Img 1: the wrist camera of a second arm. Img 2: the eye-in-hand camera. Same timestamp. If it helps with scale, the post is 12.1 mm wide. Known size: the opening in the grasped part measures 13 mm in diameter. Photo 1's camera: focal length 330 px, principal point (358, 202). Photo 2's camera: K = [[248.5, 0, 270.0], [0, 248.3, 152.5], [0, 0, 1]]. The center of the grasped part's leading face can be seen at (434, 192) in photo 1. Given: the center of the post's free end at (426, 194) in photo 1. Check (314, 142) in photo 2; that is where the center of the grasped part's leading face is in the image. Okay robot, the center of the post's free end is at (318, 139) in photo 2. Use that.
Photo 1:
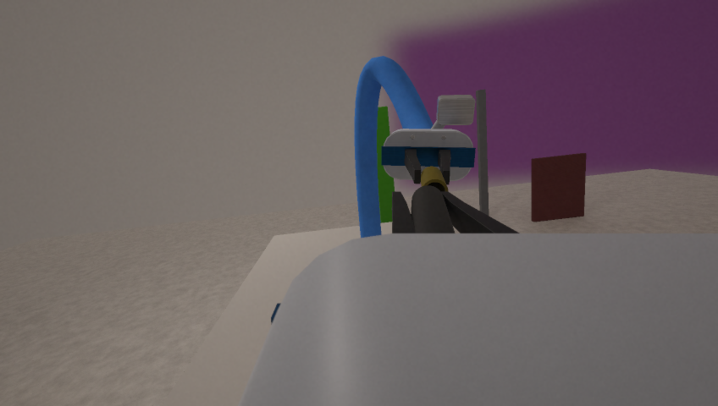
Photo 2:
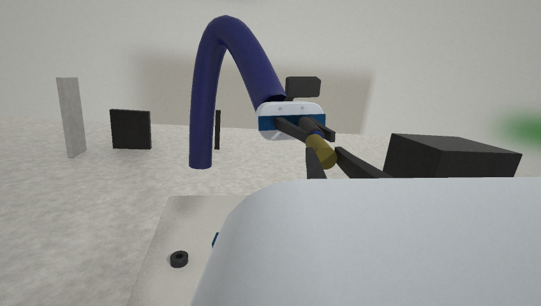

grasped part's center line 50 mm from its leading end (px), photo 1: (431, 177)
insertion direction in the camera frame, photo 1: [-0.17, 0.26, -0.95]
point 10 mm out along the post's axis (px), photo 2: (320, 141)
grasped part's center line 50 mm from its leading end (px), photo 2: (324, 157)
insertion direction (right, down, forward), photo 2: [0.02, -0.25, 0.97]
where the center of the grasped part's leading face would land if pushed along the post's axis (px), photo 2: (312, 140)
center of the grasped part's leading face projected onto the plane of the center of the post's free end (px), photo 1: (435, 195)
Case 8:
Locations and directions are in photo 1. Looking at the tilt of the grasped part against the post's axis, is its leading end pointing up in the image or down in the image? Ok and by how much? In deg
0°
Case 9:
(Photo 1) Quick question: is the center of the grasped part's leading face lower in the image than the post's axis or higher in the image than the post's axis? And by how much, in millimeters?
lower, 0.9 mm
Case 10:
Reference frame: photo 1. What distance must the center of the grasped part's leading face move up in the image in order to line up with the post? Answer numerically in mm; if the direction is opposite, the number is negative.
0.9
